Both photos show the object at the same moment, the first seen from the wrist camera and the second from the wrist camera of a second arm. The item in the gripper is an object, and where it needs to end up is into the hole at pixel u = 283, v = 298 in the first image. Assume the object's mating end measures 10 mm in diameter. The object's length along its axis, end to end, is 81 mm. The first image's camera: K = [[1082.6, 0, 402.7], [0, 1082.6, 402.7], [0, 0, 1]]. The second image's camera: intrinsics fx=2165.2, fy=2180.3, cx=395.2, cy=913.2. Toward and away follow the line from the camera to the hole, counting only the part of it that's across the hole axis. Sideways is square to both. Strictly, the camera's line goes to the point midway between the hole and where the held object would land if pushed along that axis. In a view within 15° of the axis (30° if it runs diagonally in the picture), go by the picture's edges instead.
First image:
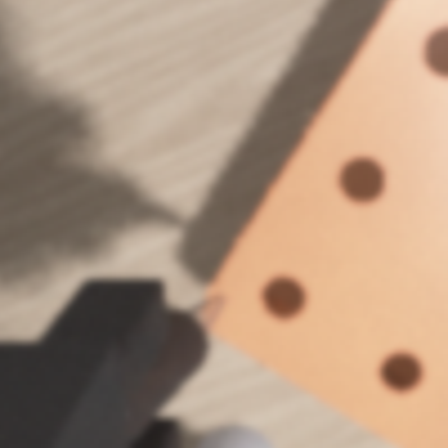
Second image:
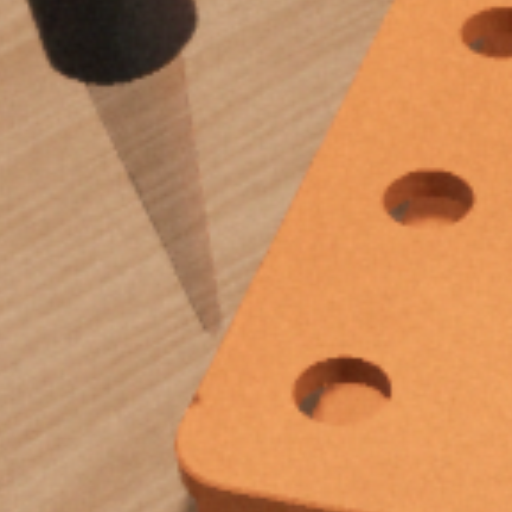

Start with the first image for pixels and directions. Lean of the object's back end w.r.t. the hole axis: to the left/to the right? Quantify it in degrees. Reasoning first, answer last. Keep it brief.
Tip at (223, 297)
30 mm back along its center line: (179, 336)
If it were straight, that would be at (200, 344)
The difference has a component of 21.5 px to the left
At about 5.24 px/mm, that's 21.5 / 5.24 = 4.1 mm
Its back end leans asin(4.1 / 30) = 8° that way, so its tip points to the right
=> 8° left
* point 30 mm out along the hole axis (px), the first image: (269, 342)
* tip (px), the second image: (213, 327)
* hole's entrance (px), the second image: (341, 390)
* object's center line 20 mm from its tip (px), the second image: (162, 164)
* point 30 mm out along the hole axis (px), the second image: (322, 149)
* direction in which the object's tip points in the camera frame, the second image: [0.18, 0.56, 0.81]
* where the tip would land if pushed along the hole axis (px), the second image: (223, 398)
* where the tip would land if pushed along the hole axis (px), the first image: (229, 284)
